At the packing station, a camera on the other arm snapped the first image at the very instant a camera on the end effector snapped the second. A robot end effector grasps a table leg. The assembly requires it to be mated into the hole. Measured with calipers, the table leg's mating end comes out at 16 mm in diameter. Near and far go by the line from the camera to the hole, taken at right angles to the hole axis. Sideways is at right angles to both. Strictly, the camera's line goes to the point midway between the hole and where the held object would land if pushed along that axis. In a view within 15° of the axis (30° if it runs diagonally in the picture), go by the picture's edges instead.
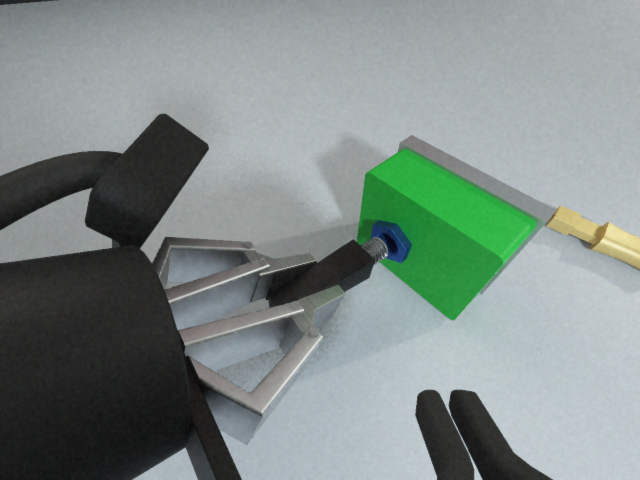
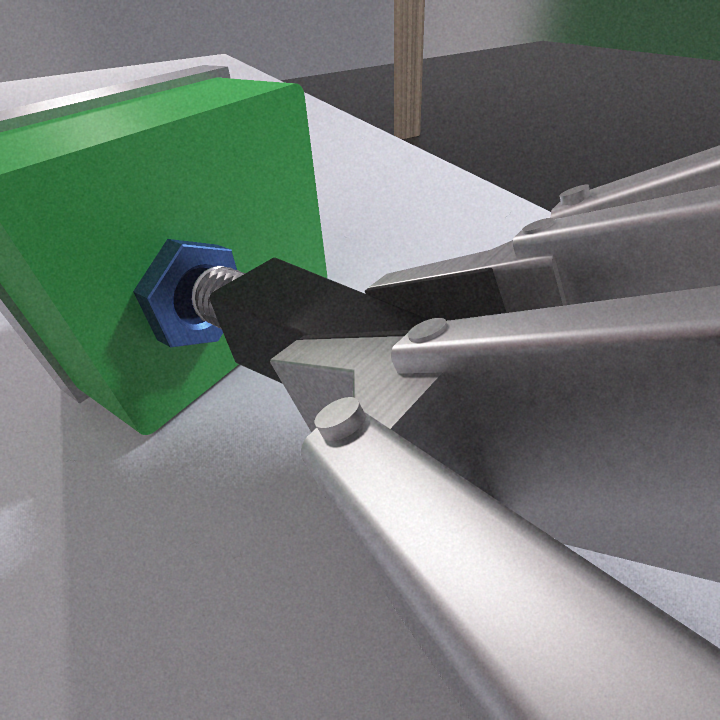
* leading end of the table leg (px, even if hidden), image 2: (217, 294)
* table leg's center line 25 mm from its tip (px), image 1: (351, 264)
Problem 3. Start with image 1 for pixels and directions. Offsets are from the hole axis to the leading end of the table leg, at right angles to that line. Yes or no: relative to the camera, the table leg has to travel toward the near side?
No
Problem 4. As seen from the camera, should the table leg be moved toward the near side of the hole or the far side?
far
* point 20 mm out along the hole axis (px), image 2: (252, 319)
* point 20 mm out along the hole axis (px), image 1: (366, 260)
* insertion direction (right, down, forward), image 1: [0.75, -0.54, 0.39]
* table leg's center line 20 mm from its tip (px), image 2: (264, 314)
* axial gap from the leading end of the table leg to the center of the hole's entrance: 7.8 mm
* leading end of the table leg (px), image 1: (379, 247)
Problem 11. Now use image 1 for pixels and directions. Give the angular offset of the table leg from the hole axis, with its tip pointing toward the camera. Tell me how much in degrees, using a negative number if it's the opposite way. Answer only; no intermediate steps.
-3
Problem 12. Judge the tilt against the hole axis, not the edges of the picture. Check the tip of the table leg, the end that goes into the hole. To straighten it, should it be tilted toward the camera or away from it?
Toward the camera
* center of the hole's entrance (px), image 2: (202, 297)
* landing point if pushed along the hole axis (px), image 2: (198, 286)
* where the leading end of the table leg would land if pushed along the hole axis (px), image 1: (387, 240)
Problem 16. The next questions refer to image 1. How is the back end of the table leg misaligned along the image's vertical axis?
Tilted up
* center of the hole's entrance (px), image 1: (386, 244)
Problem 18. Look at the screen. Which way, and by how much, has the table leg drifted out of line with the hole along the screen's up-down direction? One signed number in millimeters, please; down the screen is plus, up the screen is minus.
-1.3 mm
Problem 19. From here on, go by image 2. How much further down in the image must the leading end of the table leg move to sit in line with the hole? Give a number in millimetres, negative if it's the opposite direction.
2.5
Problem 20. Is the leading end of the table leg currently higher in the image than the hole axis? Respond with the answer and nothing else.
yes
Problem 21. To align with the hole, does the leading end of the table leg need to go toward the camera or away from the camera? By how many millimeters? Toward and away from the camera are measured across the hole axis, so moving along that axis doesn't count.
2.8 mm away
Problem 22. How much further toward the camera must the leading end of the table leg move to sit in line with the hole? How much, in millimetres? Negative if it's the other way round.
-2.8
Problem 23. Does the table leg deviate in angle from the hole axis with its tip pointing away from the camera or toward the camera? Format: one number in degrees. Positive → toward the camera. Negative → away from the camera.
-7
